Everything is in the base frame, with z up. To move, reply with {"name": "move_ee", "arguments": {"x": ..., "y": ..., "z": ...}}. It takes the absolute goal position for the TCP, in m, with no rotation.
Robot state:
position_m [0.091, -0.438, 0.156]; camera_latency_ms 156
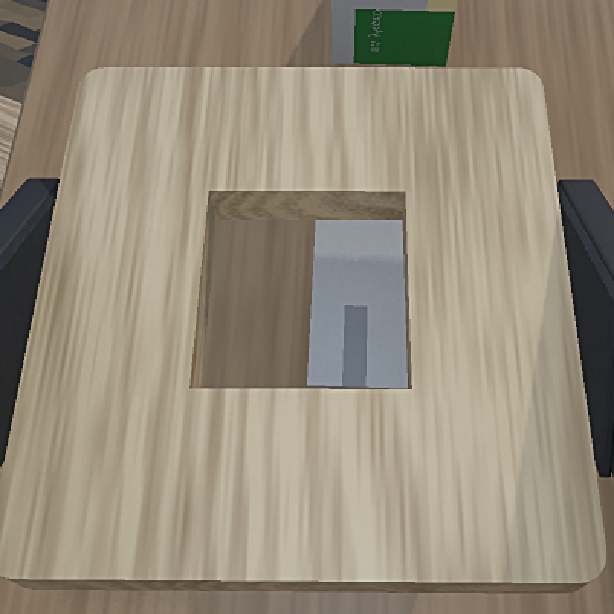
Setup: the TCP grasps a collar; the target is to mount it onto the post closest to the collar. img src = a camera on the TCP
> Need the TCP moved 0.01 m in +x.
{"name": "move_ee", "arguments": {"x": 0.101, "y": -0.438, "z": 0.156}}
